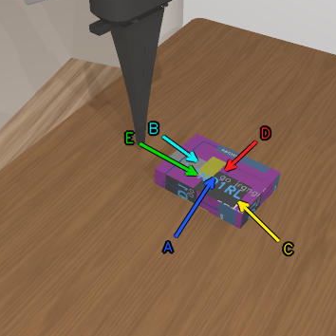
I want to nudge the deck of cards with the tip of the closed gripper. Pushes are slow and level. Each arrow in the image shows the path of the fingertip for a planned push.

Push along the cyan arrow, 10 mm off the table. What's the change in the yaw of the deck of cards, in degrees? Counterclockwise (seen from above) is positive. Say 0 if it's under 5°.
0
